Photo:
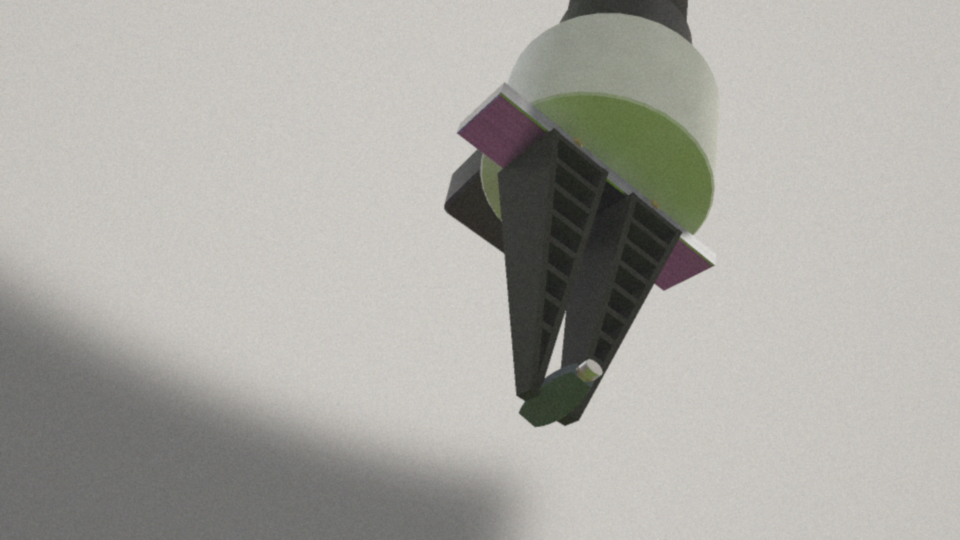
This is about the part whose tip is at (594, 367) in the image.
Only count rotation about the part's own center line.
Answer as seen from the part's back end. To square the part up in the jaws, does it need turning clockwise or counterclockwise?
clockwise
